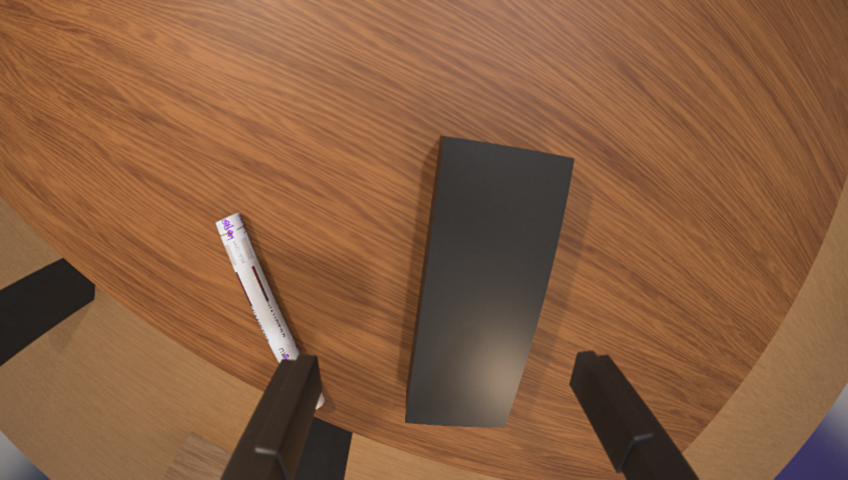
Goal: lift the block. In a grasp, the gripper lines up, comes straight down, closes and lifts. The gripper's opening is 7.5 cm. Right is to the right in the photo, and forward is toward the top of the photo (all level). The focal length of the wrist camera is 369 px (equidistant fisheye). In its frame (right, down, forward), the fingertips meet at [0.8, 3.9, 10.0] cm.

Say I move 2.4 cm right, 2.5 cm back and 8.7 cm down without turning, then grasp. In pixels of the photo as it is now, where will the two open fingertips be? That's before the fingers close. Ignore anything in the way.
[409, 311] and [547, 309]

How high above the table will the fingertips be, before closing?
3.1 cm

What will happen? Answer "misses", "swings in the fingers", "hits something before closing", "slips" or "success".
success

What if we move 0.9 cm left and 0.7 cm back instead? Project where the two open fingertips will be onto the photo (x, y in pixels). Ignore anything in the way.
[295, 388] and [541, 388]

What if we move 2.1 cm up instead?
[302, 422] and [599, 414]

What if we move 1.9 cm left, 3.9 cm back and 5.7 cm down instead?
[318, 364] and [475, 367]

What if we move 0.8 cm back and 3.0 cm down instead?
[341, 340] and [540, 338]
